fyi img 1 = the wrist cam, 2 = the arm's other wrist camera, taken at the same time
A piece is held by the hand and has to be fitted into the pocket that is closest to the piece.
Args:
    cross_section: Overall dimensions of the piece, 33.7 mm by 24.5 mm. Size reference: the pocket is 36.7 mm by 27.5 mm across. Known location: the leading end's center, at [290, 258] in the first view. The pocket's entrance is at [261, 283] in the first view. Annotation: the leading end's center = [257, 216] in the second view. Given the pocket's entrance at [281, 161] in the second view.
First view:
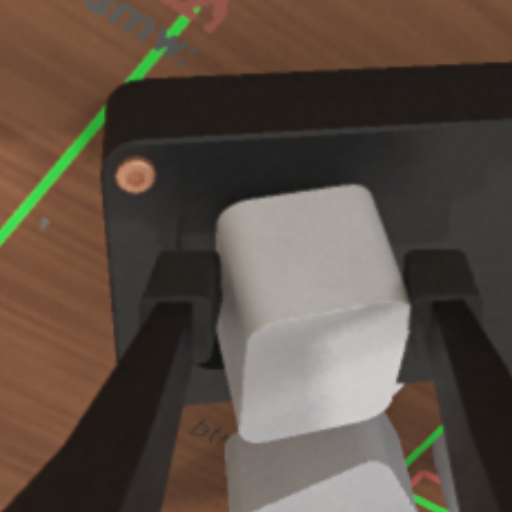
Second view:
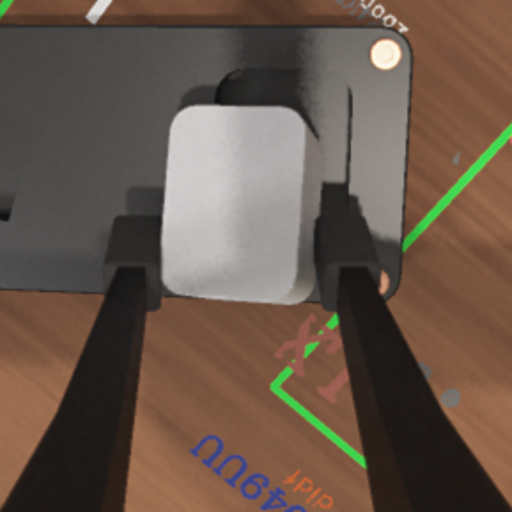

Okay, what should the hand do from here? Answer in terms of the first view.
Tilt the piece's tail end 5 degrees left and 18 degrees toward the camera, pivoting on its leading end. Move the piece 5 mm left and 10 mm away from the camera. Then guide it straight in.

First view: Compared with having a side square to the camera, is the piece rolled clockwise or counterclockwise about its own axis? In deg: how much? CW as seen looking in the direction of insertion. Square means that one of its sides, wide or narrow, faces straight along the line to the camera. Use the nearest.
clockwise, 13 degrees

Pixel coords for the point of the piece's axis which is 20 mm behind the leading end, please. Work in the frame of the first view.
[321, 365]

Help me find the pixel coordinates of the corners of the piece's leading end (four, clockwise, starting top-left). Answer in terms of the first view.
[217, 204], [374, 180], [352, 304], [212, 330]

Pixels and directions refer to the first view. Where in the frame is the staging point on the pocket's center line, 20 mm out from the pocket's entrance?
[272, 364]

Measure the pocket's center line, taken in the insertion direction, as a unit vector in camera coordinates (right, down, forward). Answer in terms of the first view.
[-0.19, -0.46, 0.87]

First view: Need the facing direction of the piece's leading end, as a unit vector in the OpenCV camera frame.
[-0.30, -0.69, 0.66]

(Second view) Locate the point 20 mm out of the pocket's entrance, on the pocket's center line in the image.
[274, 173]

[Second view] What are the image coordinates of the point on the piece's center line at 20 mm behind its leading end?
[233, 202]

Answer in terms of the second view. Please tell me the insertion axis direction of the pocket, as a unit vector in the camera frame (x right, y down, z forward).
[0.13, -0.22, 0.97]

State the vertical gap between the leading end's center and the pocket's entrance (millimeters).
7 mm

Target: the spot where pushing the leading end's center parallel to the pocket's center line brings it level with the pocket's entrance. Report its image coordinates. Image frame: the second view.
[260, 210]

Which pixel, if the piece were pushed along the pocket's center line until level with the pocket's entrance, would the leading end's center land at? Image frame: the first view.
[285, 232]

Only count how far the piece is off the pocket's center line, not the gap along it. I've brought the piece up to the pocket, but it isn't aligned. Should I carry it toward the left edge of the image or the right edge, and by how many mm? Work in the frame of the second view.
The right edge, 4 mm

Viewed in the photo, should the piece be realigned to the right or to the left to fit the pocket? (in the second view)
Right
